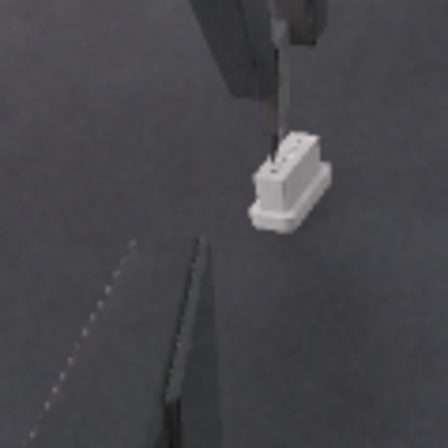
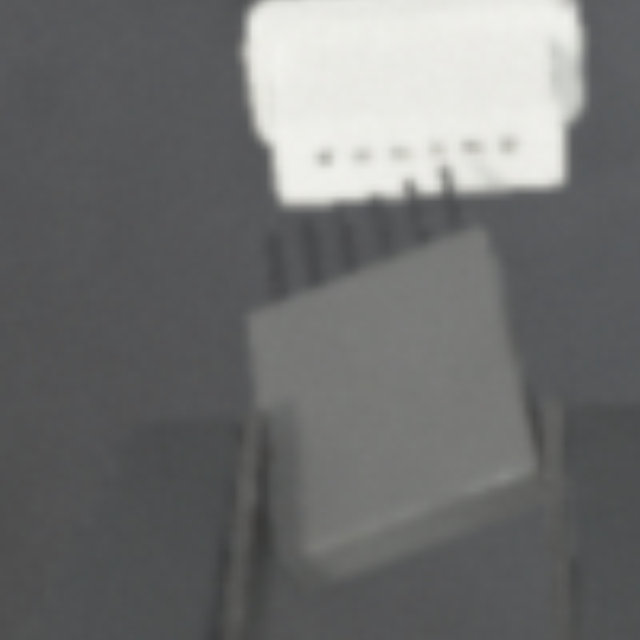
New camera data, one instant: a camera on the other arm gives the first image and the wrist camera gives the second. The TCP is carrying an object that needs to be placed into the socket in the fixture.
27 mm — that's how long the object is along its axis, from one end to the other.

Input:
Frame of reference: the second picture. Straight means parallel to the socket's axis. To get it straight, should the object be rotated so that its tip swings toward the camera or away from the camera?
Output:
Away from the camera
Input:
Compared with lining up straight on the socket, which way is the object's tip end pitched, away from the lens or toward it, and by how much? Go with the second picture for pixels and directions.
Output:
Toward the lens, 4°
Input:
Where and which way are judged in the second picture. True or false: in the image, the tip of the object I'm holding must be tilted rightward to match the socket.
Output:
True
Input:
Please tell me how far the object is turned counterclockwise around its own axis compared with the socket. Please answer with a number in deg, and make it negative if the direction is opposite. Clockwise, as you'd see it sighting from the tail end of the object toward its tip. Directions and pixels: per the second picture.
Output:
17
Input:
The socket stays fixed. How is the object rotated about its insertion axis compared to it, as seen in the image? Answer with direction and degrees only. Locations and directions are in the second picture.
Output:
counterclockwise 17 degrees
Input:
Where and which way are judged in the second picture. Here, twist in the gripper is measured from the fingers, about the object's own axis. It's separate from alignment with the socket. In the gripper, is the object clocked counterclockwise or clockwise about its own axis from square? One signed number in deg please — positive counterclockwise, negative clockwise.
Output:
17
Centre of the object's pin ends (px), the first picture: (277, 149)
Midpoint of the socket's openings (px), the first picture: (286, 156)
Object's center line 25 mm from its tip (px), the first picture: (276, 43)
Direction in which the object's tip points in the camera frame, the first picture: [-0.01, 0.90, 0.43]
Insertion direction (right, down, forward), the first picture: [0.10, 0.86, 0.50]
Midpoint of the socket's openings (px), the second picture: (418, 153)
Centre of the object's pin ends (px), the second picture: (357, 202)
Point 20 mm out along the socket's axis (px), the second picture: (427, 360)
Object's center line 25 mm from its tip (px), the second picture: (411, 499)
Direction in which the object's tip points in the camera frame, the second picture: [-0.12, -0.56, 0.82]
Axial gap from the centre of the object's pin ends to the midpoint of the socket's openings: 4.4 mm
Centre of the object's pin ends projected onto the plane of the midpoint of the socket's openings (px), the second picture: (357, 160)
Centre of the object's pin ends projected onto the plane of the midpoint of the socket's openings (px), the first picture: (279, 166)
